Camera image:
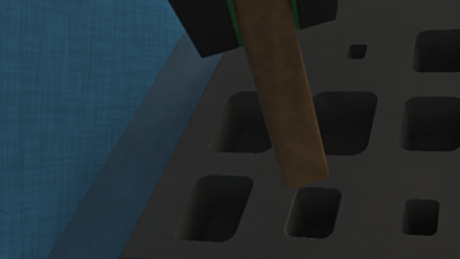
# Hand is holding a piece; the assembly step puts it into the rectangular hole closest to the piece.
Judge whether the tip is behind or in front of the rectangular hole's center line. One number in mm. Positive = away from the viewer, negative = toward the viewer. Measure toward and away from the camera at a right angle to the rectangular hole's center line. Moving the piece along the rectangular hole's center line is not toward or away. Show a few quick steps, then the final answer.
Tip at (301, 163), rectangular hole at (313, 211)
Gap along the axis ≈ 18.1 mm
Pushed straight in, it lands at (314, 213)
Its miss has a component of 1.5 px toward the viewer
Scale that way ≈ 2.91 px/mm
Offset = 1.5 / 2.91 = 0.5 mm
Answer: -0.5
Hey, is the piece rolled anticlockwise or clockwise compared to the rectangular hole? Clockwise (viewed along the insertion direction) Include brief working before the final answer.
Across its tip, its midline runs from (279, 169) to (322, 156)
Matched to the rectangular hole, that would run from (279, 162) to (323, 163)
So it's rolled about 27° anticlockwise
Answer: anticlockwise
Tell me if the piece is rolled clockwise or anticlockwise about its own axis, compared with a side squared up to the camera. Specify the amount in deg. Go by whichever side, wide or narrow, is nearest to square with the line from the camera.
3 degrees anticlockwise
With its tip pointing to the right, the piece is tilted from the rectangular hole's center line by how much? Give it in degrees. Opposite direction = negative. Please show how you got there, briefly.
Tip at (301, 163)
30 mm back along its center line: (275, 66)
If it were straight, that would be at (275, 66)
The difference has a component of 0.0 px to the right
At about 4.56 px/mm, that's 0.0 / 4.56 = 0.0 mm
Its rear end leans asin(0.0 / 30) = 0° that way
Answer: 0
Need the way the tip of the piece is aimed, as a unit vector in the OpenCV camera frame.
[0.18, 0.80, 0.57]
